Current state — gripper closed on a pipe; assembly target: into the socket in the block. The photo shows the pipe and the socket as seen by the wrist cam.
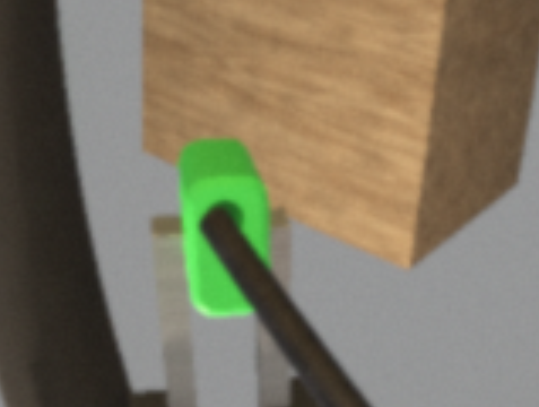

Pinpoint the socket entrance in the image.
(224, 219)

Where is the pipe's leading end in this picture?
(213, 220)

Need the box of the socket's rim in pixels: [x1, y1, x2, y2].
[204, 199, 244, 237]

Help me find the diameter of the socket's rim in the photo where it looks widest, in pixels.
41

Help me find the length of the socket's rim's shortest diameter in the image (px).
38

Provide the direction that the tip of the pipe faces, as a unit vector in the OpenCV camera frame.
[-0.54, -0.57, 0.61]

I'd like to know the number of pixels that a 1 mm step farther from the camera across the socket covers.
4.4

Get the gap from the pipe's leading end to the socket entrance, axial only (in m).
0.0102

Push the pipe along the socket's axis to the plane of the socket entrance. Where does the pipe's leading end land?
(209, 203)

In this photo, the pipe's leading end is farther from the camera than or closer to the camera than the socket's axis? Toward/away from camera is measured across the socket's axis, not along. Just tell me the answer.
closer

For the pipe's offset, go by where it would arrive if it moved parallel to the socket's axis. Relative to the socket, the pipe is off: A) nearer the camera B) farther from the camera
A

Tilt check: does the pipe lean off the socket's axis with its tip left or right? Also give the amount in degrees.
15° left

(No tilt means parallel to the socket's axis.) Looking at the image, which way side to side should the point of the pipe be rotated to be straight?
Right

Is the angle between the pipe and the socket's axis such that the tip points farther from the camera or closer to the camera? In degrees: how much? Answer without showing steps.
28° closer

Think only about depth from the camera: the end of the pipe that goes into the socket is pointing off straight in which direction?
Toward the camera

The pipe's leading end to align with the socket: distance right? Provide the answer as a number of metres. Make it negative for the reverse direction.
0.0022

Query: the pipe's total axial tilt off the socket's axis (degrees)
32
